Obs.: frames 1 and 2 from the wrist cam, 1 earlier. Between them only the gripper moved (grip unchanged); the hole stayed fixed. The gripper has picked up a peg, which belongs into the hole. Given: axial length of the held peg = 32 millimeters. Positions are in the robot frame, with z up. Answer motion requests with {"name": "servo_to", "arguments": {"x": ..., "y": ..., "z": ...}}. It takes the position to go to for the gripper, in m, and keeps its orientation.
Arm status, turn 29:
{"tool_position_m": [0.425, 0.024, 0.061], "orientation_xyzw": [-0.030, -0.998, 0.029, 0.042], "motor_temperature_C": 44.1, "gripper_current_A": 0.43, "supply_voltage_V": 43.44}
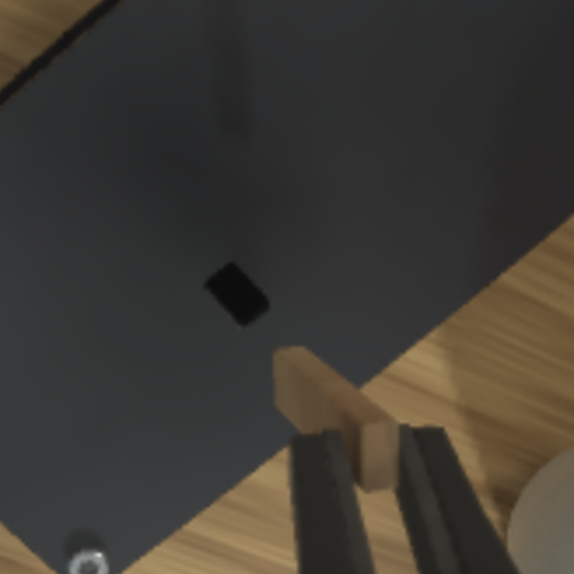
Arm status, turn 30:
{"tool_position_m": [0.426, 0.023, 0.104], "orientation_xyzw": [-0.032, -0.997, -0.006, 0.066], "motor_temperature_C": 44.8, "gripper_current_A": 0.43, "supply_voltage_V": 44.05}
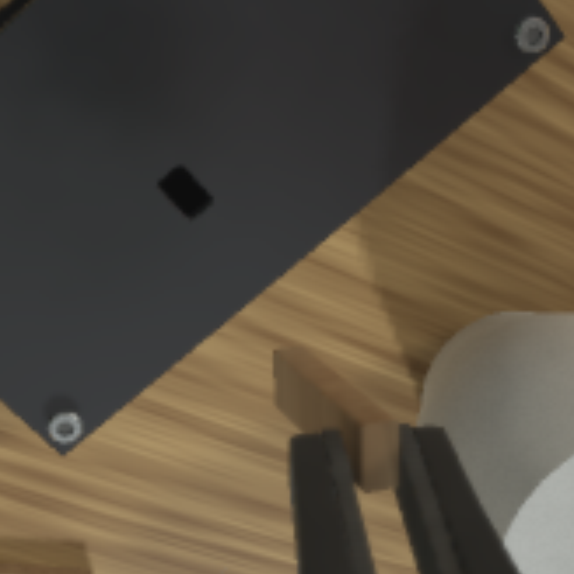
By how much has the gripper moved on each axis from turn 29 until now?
[0.001, -0.001, 0.043]
